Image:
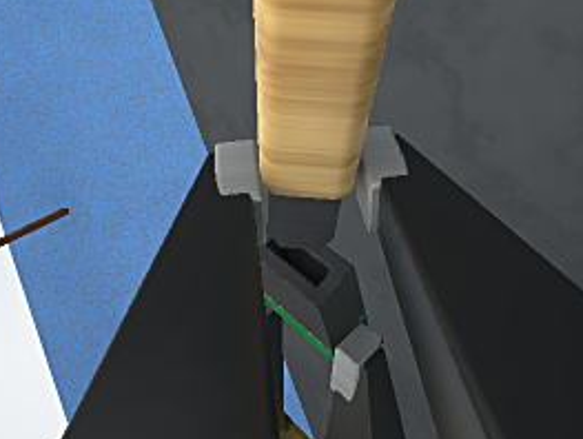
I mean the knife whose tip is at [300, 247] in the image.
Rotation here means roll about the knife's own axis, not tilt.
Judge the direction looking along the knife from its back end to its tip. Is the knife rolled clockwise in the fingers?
yes
